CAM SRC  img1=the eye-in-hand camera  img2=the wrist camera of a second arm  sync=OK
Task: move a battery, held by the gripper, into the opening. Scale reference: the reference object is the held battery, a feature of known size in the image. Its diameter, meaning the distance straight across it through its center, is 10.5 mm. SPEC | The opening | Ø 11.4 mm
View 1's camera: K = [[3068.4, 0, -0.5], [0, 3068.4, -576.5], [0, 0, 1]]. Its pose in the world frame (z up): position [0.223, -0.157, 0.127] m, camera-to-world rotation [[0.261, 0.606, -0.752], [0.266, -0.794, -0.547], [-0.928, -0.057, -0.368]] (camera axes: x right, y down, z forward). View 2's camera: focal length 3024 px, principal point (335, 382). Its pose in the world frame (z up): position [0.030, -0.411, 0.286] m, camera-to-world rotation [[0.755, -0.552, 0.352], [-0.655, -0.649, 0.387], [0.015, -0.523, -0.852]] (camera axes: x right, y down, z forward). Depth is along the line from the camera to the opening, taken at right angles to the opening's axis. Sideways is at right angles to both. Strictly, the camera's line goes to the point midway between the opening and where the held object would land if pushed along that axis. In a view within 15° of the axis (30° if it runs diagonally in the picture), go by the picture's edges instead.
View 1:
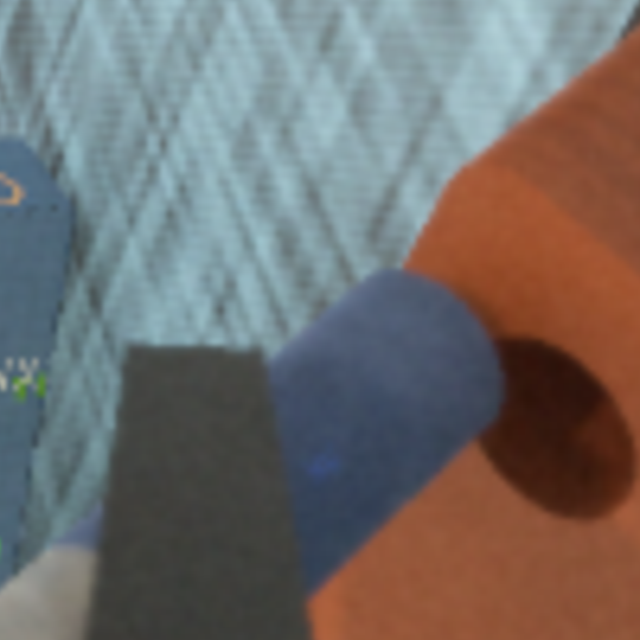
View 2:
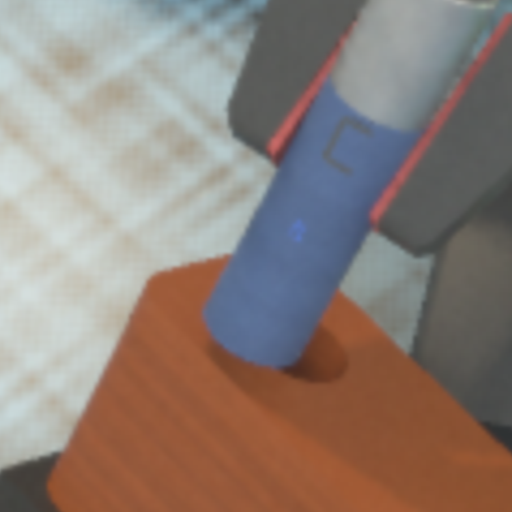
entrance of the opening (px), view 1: (548, 428)
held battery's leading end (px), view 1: (426, 350)
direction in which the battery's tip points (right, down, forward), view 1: [0.64, -0.28, 0.71]
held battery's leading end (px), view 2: (250, 333)

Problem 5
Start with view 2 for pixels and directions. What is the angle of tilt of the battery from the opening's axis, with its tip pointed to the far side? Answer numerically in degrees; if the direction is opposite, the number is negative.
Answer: -1

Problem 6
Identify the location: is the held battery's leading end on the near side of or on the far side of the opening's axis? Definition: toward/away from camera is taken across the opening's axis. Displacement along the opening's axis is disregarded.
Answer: near side
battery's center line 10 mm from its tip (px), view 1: (326, 440)

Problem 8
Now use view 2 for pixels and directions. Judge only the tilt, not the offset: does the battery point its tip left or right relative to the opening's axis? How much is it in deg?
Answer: left, 1 deg
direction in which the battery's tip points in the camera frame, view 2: [-0.42, 0.74, 0.53]
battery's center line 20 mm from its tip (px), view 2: (337, 175)
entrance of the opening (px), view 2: (295, 344)
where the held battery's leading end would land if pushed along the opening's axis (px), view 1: (451, 328)
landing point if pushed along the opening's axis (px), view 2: (240, 353)

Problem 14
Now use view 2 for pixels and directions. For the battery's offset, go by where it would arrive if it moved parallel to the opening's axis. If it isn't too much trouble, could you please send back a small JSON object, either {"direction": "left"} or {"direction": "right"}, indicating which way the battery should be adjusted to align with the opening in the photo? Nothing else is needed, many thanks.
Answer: {"direction": "right"}

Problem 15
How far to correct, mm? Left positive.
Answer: -4.4 mm
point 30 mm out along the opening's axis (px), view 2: (422, 108)

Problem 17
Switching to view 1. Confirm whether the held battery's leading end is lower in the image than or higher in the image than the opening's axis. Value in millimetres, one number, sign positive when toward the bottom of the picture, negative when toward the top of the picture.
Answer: -7.5

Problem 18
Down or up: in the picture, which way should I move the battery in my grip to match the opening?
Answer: down
